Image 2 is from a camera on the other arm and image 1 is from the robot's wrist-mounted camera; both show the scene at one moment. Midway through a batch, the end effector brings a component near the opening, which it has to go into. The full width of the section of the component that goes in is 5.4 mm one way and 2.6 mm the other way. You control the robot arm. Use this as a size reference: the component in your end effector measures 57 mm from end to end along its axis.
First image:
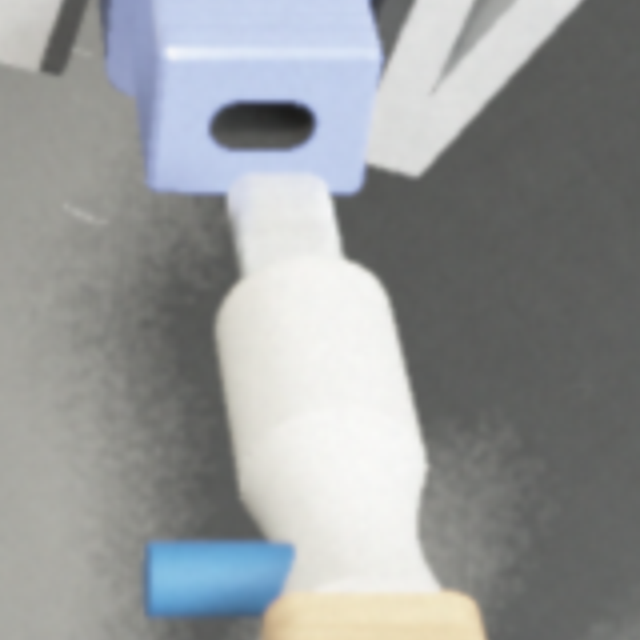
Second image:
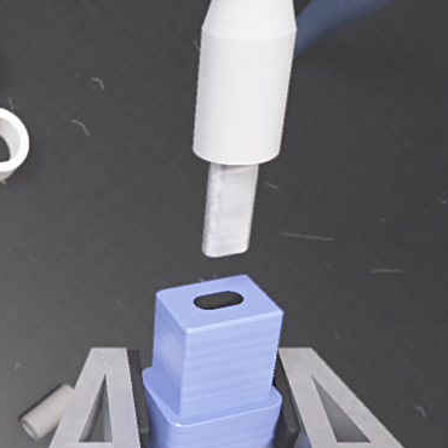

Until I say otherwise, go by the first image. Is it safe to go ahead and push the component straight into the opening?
Yes. It's lined up and straight, so guide it straight in.
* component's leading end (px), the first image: [276, 193]
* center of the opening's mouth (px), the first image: [262, 126]
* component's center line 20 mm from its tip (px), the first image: [322, 424]
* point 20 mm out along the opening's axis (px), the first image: [304, 342]
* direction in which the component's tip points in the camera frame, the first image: [0.01, -0.71, 0.70]
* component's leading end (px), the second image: [224, 249]
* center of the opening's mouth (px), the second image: [218, 300]
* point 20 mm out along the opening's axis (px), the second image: [235, 137]
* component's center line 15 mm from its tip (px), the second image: [238, 119]
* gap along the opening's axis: 6.9 mm
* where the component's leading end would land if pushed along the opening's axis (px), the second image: [219, 301]
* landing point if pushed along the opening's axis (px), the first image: [263, 122]
